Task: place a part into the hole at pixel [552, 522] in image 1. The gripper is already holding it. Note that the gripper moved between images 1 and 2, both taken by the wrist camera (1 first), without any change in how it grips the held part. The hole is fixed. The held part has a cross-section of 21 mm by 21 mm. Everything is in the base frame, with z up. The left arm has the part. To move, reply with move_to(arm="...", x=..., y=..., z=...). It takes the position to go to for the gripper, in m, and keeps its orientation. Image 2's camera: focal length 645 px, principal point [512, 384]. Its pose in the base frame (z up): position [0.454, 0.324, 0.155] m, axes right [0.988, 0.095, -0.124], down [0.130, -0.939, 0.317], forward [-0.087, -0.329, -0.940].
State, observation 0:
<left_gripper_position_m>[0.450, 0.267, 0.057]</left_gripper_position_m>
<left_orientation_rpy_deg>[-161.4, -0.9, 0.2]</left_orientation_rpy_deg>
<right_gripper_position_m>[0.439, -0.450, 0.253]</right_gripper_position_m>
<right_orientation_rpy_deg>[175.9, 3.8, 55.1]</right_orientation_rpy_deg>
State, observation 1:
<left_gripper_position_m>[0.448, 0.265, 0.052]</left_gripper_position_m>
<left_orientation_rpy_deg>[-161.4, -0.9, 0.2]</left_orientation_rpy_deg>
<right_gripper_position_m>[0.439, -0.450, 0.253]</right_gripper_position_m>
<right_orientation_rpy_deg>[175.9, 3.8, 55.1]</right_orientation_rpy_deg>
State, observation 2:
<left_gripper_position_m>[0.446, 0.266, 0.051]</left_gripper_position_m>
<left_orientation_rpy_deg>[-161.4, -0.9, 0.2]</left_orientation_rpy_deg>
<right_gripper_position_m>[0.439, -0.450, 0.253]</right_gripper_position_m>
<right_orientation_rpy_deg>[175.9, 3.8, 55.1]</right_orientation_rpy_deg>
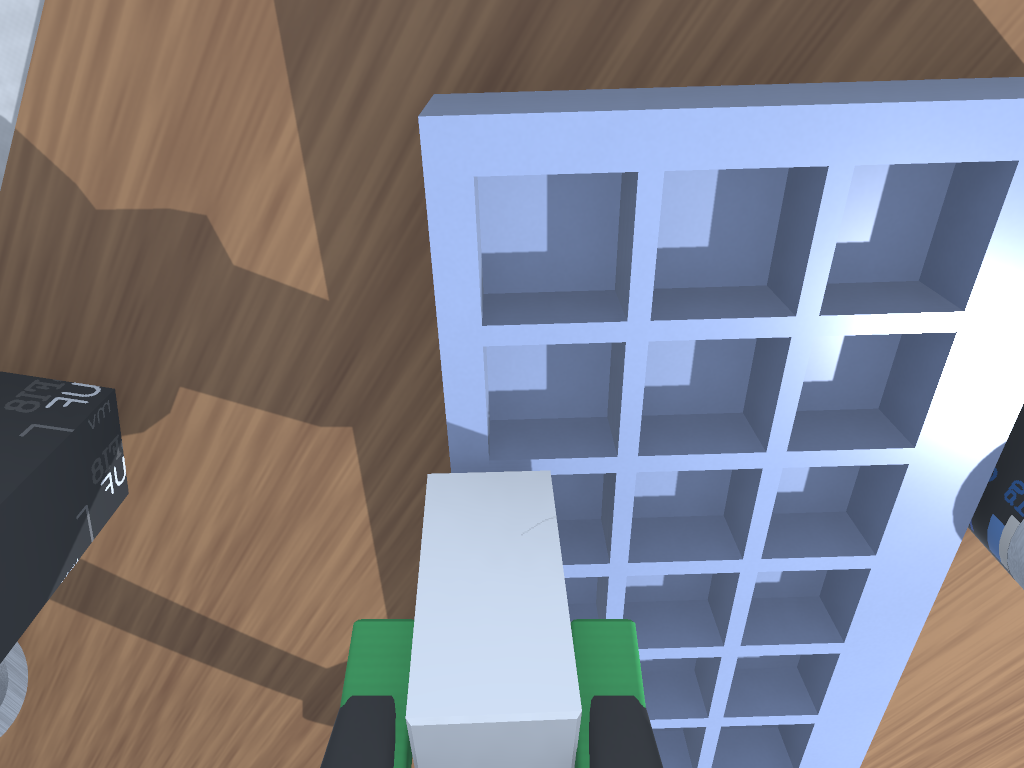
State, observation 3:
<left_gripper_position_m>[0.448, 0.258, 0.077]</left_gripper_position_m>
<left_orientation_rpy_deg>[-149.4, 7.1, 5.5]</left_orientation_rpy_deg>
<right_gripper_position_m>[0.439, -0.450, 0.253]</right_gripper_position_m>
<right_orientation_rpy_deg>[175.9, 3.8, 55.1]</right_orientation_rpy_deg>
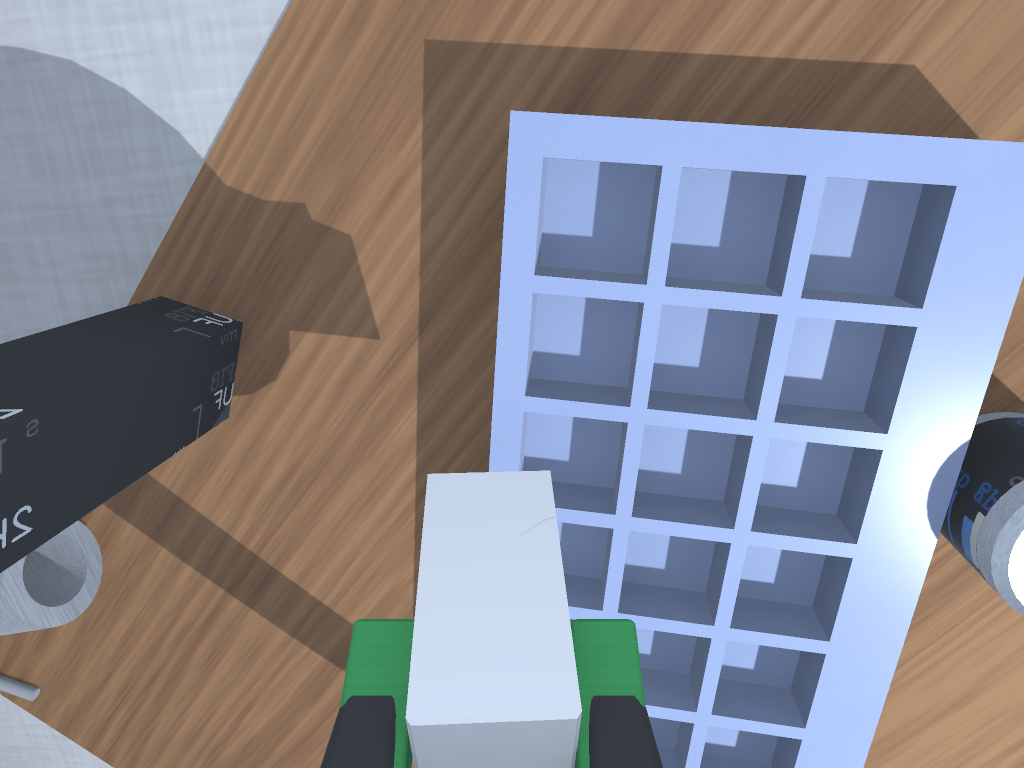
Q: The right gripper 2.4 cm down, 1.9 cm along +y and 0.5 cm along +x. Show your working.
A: Now at [0.439, -0.450, 0.253]
Move by [0.005, 0.019, -0.024]
x: 0.439 + 0.005 = 0.444
y: -0.450 + 0.019 = -0.431
z: 0.253 - 0.024 = 0.229
=> move_to(arm="right", x=0.444, y=-0.431, z=0.229)
